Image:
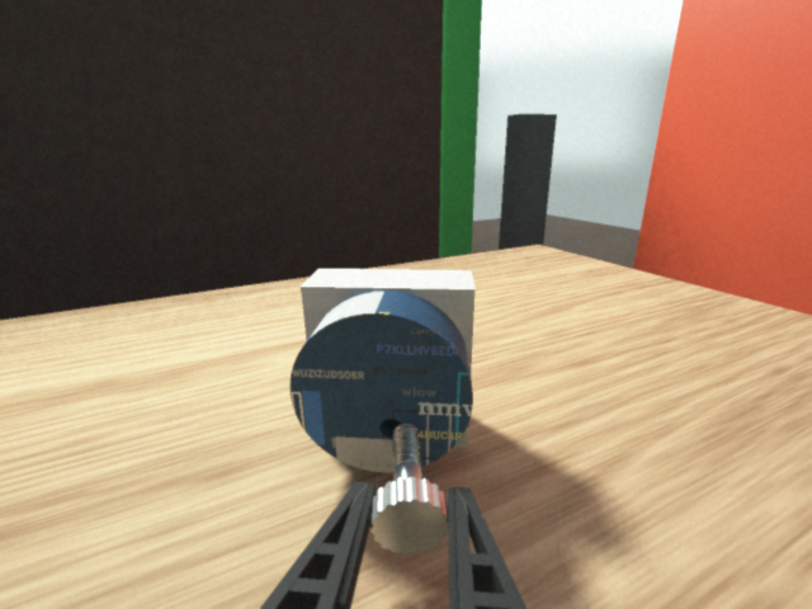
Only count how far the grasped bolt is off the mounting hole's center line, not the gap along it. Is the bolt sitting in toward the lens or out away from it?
in
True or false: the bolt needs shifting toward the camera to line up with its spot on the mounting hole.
False
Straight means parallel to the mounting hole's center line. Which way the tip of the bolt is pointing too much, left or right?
It points too much to the left.
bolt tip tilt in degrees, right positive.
-7
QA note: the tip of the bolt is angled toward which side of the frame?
Left
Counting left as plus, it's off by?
-5 mm
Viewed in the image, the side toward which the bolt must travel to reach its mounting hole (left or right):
Left
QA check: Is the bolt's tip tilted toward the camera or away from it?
The tip is tilted 2° toward the camera.
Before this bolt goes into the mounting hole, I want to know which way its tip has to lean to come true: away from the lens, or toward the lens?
Away from the lens
